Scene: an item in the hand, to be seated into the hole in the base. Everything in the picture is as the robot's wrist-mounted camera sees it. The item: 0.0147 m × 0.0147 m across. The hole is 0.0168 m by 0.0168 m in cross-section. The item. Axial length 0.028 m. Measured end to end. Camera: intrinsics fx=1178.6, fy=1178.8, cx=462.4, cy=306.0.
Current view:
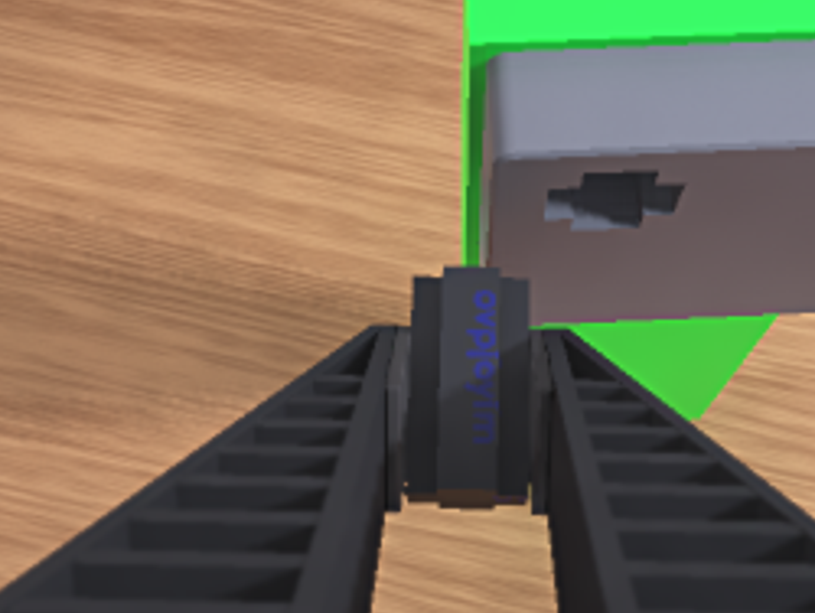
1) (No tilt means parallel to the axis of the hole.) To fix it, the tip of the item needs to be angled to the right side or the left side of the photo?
It needs to be angled to the left side.
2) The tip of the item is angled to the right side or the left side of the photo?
It is angled to the right side.
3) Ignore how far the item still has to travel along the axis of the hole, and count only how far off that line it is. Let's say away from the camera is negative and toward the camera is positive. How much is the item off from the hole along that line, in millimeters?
-6 mm
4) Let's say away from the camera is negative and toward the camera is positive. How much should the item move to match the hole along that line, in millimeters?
+6 mm
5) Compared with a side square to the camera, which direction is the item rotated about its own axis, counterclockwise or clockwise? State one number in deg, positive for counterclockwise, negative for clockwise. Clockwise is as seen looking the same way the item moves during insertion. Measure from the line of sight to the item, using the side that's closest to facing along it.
0
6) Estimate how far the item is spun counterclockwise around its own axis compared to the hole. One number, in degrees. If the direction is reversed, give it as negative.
0
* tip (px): (470, 286)
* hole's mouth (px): (612, 202)
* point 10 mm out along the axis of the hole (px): (620, 276)
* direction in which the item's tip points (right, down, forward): [0.02, -0.95, 0.32]
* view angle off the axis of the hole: 66°
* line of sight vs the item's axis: 70°
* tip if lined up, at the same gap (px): (618, 258)
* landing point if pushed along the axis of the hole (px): (467, 232)
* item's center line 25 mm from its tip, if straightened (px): (481, 478)
